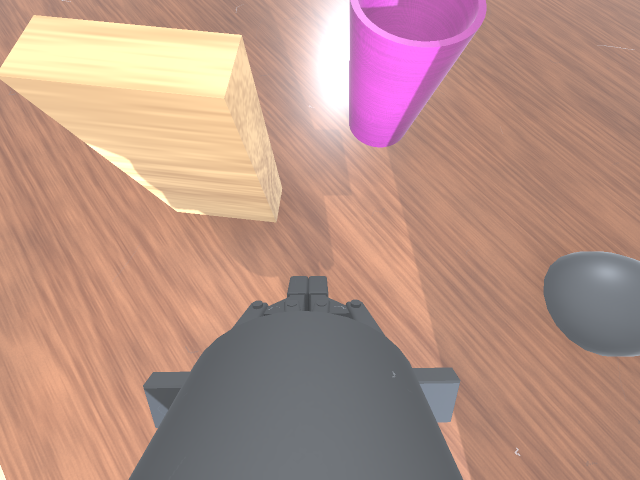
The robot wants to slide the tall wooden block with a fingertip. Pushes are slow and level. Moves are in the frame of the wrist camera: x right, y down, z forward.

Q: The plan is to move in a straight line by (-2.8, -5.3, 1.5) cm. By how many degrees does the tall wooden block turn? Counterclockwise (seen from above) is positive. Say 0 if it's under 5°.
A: 23

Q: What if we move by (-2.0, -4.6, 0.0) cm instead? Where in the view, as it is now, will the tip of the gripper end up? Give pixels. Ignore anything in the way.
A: (273, 213)
